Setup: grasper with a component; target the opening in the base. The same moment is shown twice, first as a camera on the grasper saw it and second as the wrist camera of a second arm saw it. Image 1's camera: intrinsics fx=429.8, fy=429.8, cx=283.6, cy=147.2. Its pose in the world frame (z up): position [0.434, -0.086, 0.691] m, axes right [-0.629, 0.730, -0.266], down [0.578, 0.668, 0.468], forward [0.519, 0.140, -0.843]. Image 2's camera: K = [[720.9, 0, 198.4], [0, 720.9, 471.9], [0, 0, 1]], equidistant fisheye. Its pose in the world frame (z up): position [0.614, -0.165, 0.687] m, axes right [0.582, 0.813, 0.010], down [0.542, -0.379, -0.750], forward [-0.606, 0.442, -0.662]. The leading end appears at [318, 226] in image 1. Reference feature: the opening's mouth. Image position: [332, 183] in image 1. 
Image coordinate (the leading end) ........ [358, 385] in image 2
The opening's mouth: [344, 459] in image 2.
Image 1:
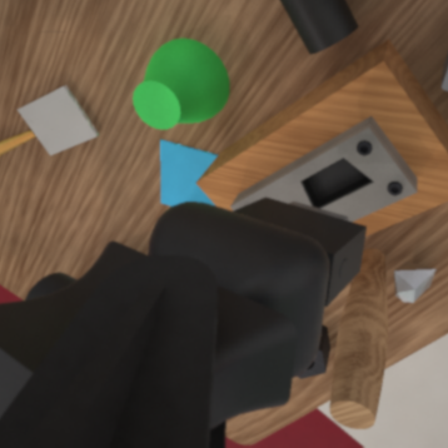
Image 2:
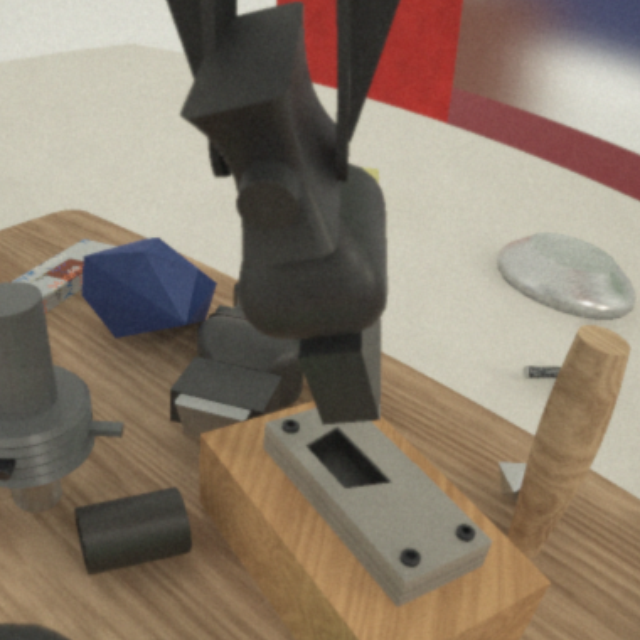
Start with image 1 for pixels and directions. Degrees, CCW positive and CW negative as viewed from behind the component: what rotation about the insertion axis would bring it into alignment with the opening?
38°
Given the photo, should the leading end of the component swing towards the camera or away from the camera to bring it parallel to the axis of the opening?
Towards
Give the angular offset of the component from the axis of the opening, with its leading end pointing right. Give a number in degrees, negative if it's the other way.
19
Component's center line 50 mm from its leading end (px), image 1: [223, 290]
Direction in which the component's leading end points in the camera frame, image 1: [0.50, -0.13, 0.86]
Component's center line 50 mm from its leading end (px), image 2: [312, 233]
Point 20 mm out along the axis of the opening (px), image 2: [354, 402]
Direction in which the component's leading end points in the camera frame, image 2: [0.35, 0.57, 0.75]
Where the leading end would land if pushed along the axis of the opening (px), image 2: [345, 459]
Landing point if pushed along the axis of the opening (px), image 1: [332, 184]
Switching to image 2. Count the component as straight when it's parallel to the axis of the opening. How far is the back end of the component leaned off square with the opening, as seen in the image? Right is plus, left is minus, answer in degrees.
-17°
